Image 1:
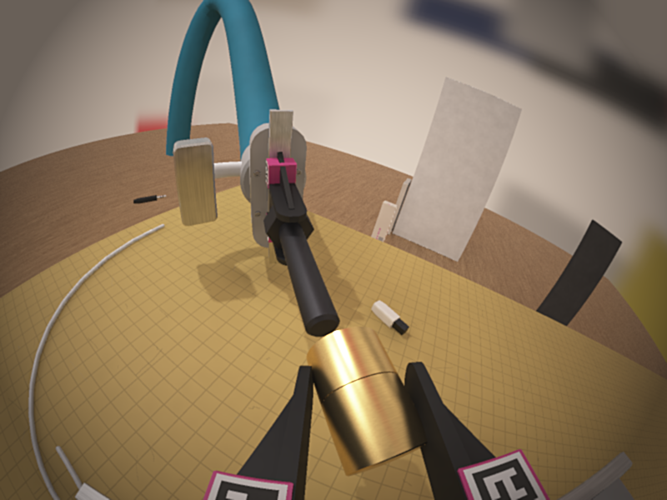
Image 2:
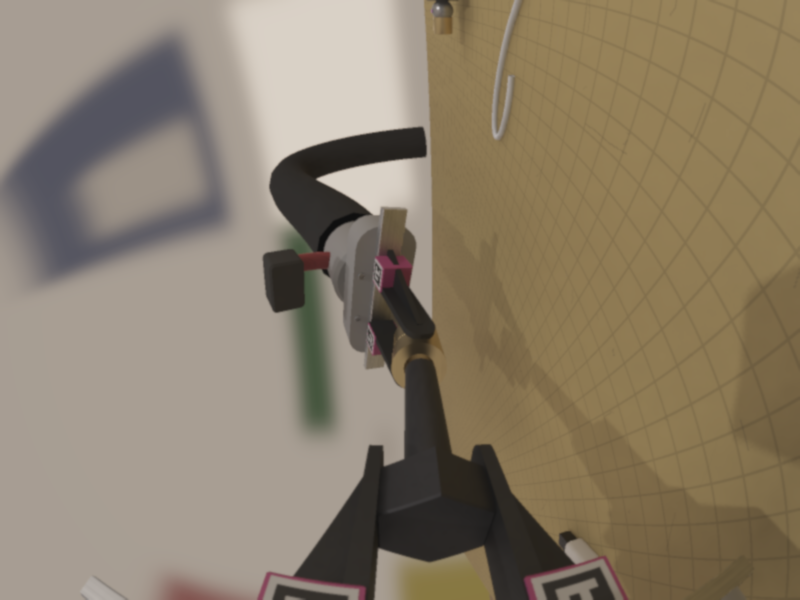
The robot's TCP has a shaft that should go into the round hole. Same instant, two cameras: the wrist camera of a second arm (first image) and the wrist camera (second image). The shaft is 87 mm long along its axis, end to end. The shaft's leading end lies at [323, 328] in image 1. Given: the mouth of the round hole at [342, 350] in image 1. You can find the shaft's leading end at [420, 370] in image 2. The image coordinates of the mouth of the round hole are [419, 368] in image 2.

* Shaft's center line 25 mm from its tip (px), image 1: [308, 285]
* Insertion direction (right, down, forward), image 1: [0.31, 0.58, -0.76]
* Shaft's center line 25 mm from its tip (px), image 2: [423, 398]
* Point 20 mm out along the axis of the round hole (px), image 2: [421, 387]
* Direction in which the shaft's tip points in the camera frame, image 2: [0.02, -0.23, 0.97]
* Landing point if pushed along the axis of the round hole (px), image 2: [419, 361]
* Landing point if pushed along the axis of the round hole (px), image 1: [332, 352]
